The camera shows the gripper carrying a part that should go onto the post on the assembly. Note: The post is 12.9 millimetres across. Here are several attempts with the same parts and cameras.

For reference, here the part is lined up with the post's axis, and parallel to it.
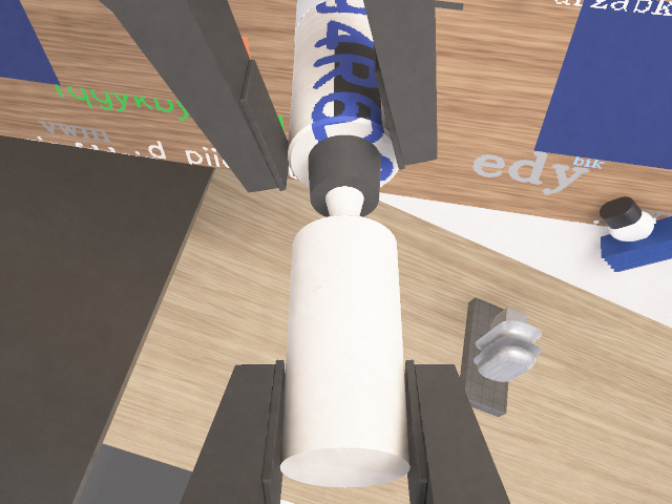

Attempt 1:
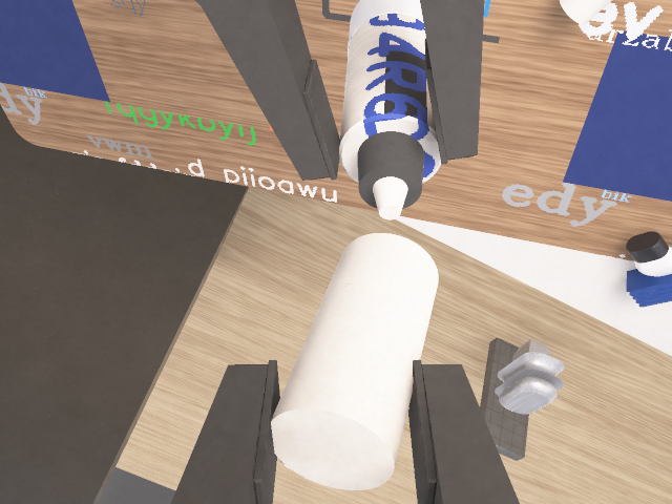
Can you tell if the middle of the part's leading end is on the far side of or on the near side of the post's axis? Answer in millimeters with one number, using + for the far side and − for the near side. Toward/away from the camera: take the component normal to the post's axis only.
-0.1
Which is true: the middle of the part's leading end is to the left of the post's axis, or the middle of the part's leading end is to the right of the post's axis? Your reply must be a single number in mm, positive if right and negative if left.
0.1
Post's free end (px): (389, 212)
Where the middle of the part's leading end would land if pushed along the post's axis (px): (390, 212)
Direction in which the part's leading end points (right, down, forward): [0.27, -0.62, 0.74]

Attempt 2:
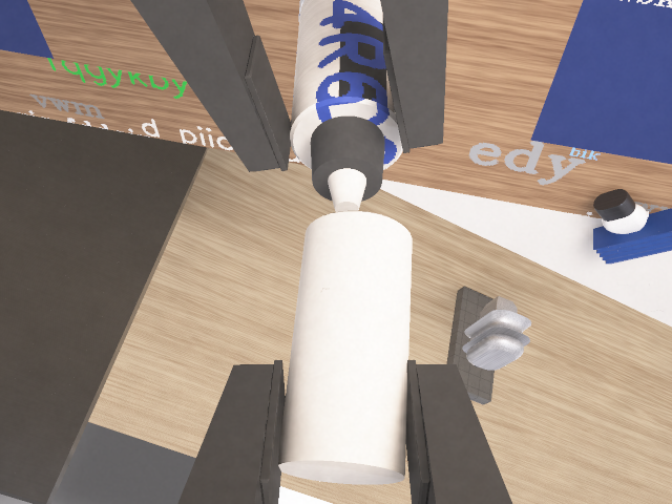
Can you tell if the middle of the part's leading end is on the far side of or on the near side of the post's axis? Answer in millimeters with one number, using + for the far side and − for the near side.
-0.2
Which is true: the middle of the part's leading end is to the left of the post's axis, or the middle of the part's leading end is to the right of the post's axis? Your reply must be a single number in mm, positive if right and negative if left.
1.9
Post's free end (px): (346, 209)
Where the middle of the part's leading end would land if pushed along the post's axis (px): (358, 208)
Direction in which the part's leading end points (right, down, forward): [0.08, -0.88, 0.47]

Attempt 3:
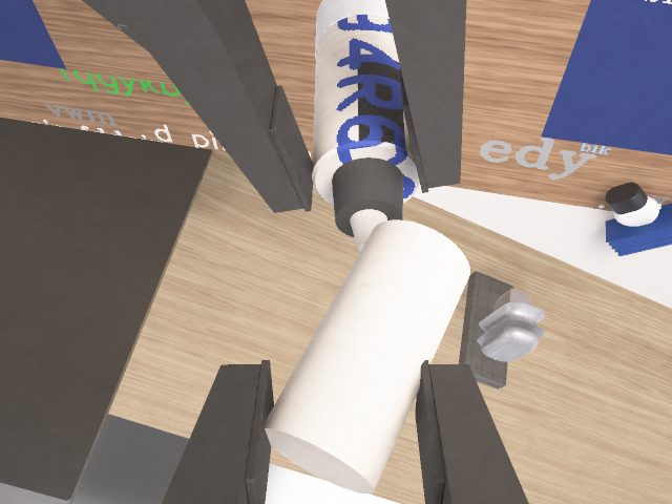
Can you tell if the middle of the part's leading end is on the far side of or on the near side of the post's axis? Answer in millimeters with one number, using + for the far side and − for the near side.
-5.6
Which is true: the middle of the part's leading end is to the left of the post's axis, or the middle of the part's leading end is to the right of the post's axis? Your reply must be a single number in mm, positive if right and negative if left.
8.0
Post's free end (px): (369, 248)
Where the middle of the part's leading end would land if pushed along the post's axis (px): (417, 226)
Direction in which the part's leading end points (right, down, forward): [0.44, -0.76, 0.47]

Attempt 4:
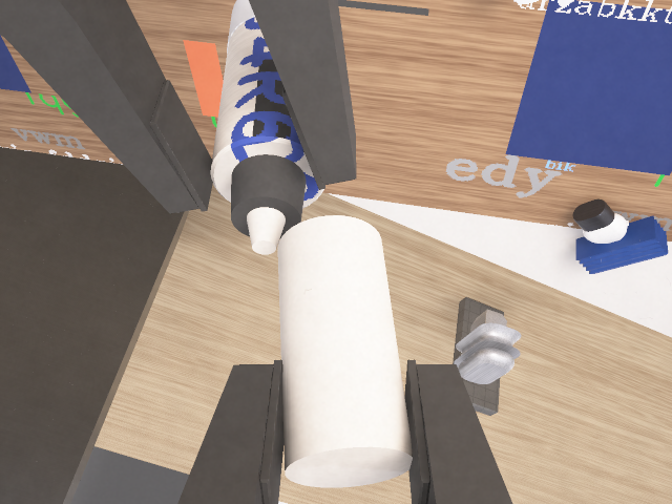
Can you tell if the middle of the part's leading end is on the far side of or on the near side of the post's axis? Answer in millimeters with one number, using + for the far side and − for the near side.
-1.9
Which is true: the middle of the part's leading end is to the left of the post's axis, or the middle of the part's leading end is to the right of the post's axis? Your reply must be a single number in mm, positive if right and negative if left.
10.5
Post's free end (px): (264, 247)
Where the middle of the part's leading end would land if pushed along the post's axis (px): (329, 242)
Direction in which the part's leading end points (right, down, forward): [-0.08, -0.81, 0.57]

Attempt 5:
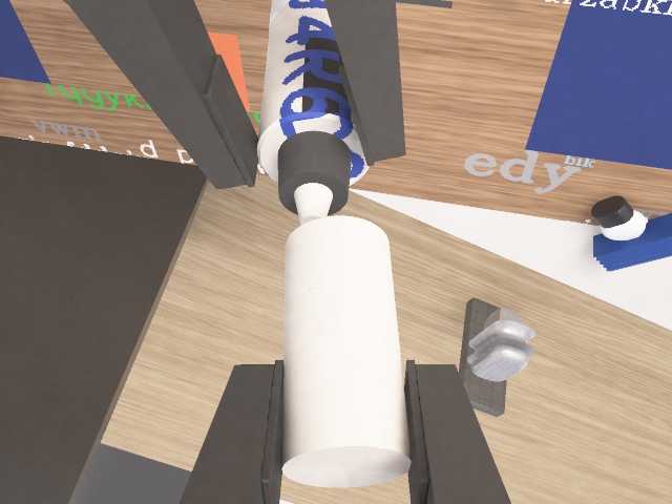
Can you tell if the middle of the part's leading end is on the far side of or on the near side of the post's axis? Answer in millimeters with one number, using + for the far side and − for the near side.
1.3
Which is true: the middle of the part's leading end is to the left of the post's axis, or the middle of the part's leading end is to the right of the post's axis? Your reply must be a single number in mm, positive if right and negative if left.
4.0
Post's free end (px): (312, 223)
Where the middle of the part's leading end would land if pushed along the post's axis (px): (337, 228)
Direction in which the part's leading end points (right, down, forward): [-0.04, -0.81, 0.59]

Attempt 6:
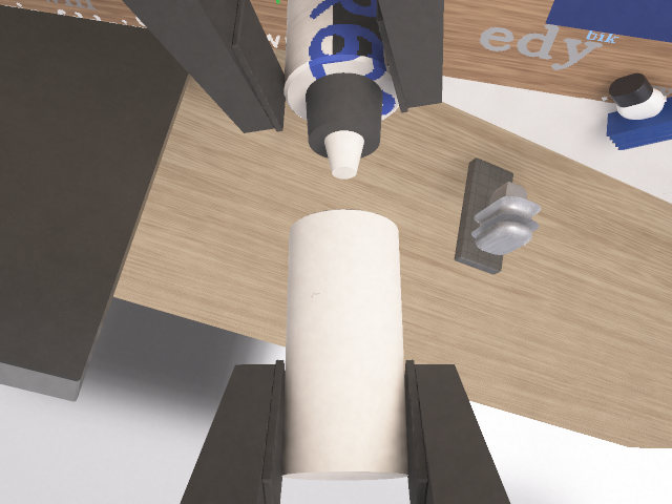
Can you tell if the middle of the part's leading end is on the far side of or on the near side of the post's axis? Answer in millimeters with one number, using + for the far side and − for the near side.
-0.1
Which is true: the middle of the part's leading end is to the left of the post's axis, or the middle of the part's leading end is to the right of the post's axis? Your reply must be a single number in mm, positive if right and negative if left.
-0.1
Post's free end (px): (344, 173)
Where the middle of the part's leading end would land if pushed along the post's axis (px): (343, 172)
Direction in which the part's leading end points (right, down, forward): [0.00, -0.92, 0.39]

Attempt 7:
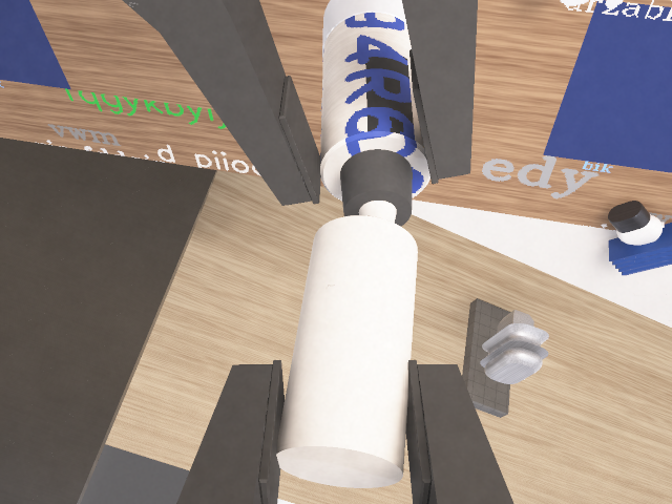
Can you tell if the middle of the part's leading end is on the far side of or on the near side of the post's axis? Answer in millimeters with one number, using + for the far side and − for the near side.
-2.9
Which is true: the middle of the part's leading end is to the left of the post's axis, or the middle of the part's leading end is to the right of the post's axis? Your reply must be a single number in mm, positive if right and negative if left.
-2.2
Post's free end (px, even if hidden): (378, 239)
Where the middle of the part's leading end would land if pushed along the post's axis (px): (364, 229)
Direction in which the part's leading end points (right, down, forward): [0.12, -0.81, 0.57]
